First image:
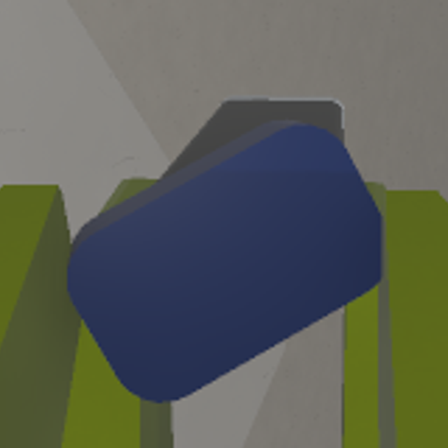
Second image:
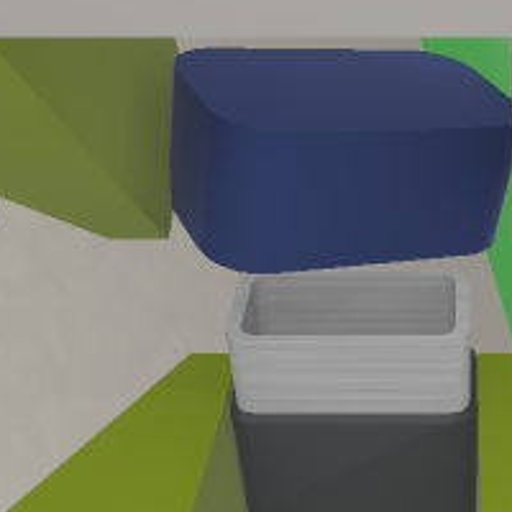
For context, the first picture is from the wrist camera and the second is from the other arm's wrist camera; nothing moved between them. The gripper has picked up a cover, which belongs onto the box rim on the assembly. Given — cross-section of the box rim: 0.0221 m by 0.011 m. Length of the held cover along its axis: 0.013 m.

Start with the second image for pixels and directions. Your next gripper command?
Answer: Tilt the cover's rear end 11.6 degrees left and 3.5 degrees to the near side, pivoting on its leading end. Roll it 28.7 degrees clockwise, as seen from its rear end. Shift the cover 0.8 mm right and 3.6 mm to the near side. Then slide it straight on.
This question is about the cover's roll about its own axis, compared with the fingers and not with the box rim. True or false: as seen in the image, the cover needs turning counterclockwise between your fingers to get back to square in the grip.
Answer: False
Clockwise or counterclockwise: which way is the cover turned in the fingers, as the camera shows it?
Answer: counterclockwise
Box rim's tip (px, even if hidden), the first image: [237, 262]
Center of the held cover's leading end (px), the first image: [219, 245]
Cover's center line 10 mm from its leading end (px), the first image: [230, 259]
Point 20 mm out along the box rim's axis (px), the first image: [220, 313]
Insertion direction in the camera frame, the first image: [0.00, -0.20, 0.98]
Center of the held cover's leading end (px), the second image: [335, 218]
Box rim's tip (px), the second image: [350, 304]
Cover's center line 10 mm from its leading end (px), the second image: [350, 115]
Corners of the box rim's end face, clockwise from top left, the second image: [241, 271], [469, 271], [469, 339], [222, 339]
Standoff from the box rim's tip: 7.1 mm
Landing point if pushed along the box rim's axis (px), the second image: [340, 282]
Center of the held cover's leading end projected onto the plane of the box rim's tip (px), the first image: [225, 230]
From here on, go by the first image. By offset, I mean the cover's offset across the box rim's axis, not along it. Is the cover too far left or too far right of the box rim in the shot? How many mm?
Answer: Left, 1.2 mm
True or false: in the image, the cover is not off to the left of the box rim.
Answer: False
